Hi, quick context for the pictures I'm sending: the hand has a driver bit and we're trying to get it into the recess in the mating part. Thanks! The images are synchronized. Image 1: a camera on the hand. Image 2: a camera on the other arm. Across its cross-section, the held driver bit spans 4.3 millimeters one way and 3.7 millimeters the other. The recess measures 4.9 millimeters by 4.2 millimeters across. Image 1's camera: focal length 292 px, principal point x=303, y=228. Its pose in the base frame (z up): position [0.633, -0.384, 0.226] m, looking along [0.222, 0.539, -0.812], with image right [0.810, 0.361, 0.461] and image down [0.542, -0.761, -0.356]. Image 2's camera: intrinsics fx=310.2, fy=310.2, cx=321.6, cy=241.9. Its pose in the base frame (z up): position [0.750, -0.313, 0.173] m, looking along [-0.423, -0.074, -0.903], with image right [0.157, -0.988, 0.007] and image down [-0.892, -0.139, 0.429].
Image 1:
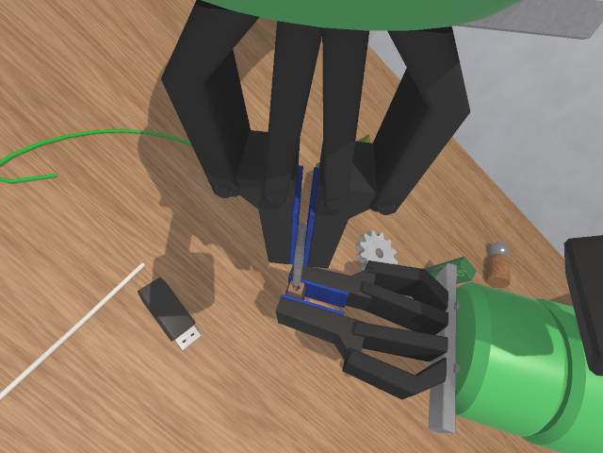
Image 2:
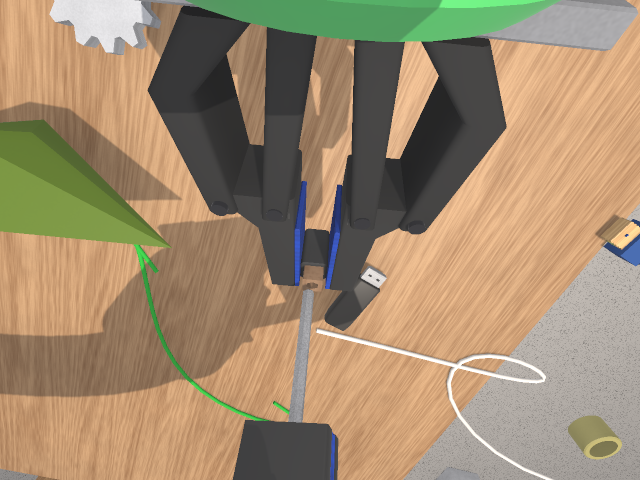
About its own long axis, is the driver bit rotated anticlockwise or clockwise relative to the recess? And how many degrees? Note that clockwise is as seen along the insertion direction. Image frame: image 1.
Unclear from this view: somewhere between 16.0 deg clockwise and 16.0 deg anticlockwise. A closer look or another angle would help.

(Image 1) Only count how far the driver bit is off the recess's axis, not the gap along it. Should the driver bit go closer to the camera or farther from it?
Closer

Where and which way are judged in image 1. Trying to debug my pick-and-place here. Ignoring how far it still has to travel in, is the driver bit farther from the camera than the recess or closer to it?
Farther
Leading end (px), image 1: x=296, y=283
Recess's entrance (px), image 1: x=296, y=287
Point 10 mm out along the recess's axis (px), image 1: x=296, y=279
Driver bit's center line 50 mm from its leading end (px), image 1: x=301, y=237
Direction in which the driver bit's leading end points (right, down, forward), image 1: [-0.06, 0.56, 0.83]
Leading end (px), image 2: x=308, y=291
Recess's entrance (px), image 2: x=312, y=285
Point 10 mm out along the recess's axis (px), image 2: x=309, y=309
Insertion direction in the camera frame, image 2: [0.06, -0.78, 0.63]
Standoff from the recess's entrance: 2.6 mm
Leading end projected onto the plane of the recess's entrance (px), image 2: x=309, y=285
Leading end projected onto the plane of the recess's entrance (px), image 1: x=296, y=285

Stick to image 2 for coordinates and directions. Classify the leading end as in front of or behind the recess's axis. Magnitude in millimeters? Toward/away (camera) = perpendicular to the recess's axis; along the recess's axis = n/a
Behind, 0.3 mm
